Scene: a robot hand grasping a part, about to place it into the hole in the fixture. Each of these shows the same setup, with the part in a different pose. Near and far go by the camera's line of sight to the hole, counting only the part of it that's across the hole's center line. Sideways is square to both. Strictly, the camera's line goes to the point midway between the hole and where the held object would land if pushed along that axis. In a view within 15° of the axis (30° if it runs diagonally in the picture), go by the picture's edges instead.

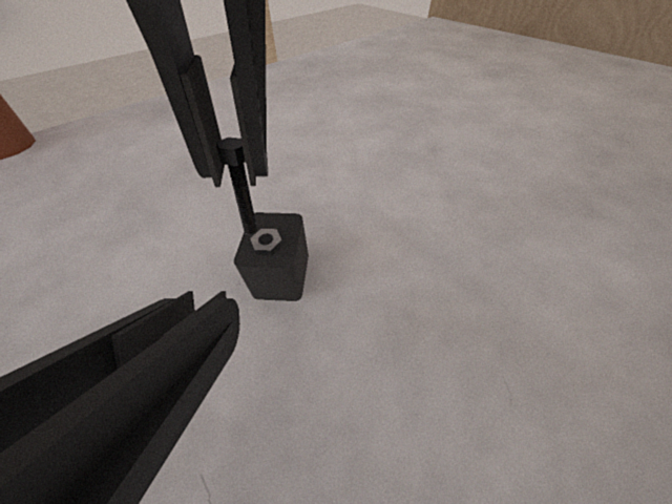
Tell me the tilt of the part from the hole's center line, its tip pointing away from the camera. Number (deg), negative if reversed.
-2

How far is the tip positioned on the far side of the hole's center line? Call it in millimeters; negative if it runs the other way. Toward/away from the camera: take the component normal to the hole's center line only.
-0.2

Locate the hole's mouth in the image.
(265, 239)

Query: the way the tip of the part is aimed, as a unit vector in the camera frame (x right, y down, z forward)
[-0.08, 0.67, 0.74]

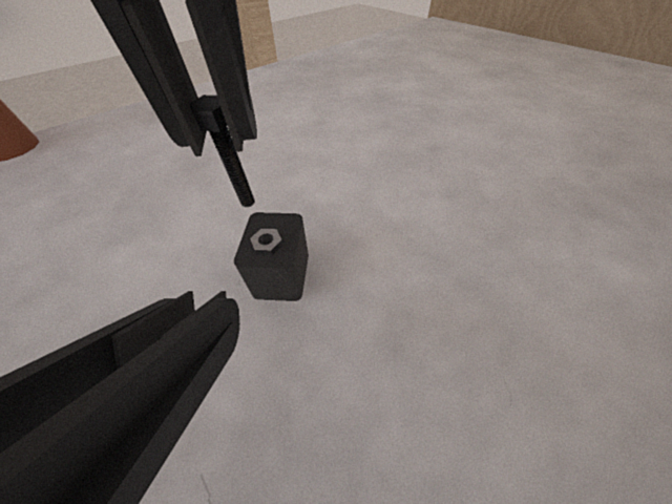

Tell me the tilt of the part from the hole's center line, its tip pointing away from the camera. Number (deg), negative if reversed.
6

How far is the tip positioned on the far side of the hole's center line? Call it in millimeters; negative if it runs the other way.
0.9

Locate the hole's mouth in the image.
(265, 239)

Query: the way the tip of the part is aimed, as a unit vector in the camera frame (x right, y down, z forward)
[-0.01, 0.52, 0.85]

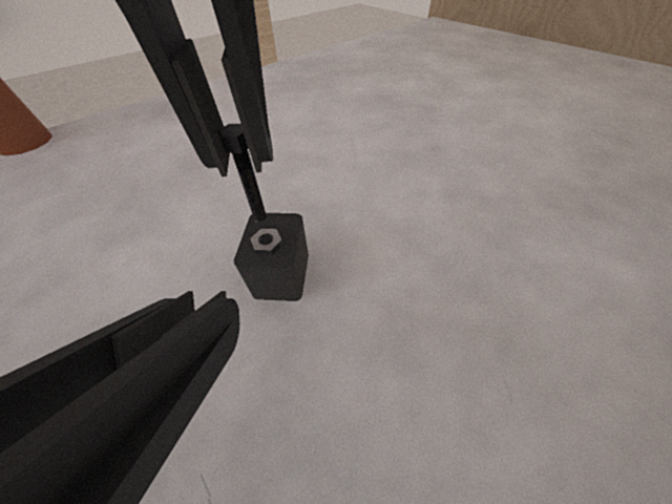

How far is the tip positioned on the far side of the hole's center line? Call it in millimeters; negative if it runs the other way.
2.1

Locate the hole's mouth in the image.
(265, 239)

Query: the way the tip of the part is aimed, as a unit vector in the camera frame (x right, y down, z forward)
[0.00, 0.61, 0.79]

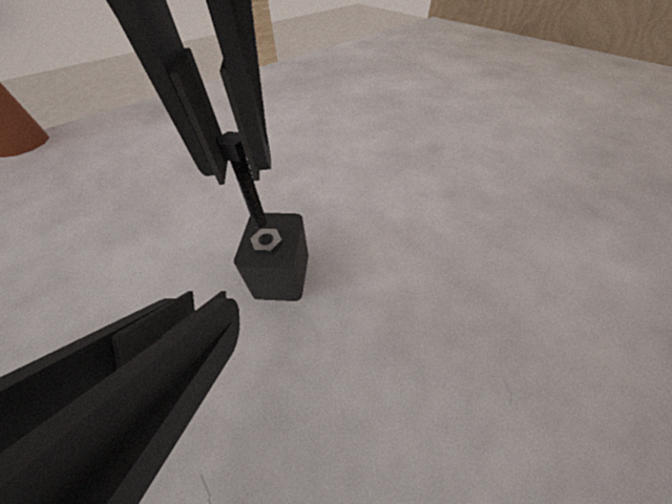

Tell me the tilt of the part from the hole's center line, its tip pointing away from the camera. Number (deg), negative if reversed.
0

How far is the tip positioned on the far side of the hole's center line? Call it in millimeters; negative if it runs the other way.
0.0

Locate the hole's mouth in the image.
(265, 239)

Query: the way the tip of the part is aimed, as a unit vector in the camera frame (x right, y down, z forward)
[0.01, 0.61, 0.79]

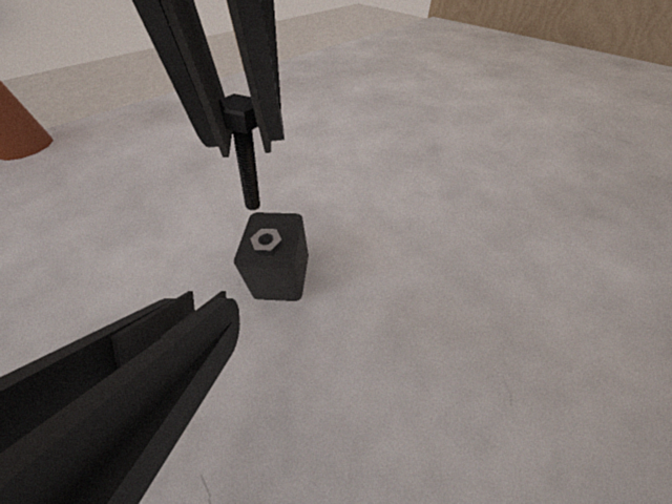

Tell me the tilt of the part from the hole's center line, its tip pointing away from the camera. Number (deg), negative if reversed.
8

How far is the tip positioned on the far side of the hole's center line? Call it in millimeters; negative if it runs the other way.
-3.5

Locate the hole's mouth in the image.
(265, 239)

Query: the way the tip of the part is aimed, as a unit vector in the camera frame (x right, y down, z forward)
[-0.17, 0.54, 0.83]

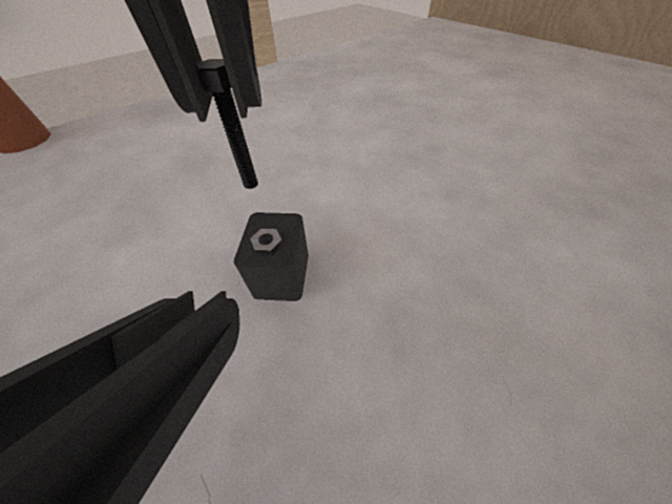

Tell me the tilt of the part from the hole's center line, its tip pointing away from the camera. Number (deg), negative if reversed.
-2

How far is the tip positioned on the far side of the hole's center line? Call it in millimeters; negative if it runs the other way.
2.4

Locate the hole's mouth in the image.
(265, 239)

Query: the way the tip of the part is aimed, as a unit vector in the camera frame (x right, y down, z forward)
[0.02, 0.64, 0.77]

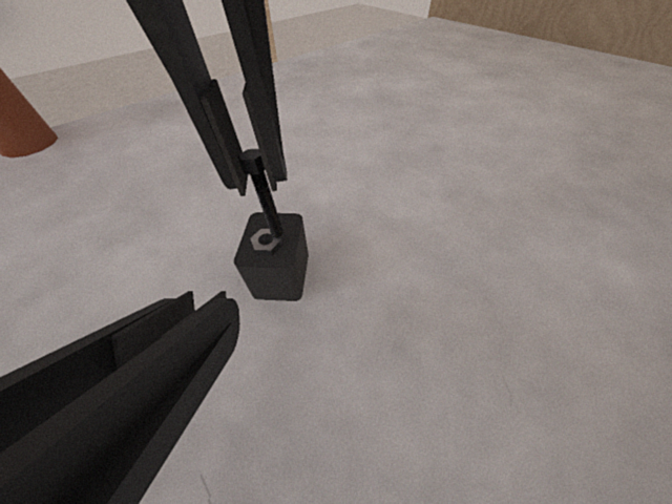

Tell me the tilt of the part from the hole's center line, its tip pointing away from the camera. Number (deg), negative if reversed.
-6

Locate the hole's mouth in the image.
(265, 239)

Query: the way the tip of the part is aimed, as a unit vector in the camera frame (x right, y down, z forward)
[0.08, 0.67, 0.73]

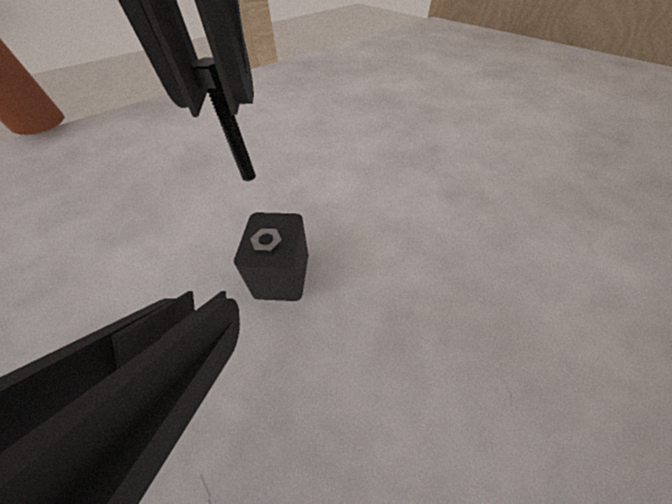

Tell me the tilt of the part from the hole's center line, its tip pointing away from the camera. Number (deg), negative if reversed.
-2

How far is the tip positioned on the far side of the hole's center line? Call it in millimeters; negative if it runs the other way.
9.5

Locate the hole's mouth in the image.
(265, 239)

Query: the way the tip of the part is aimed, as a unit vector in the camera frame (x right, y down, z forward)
[0.06, 0.62, 0.78]
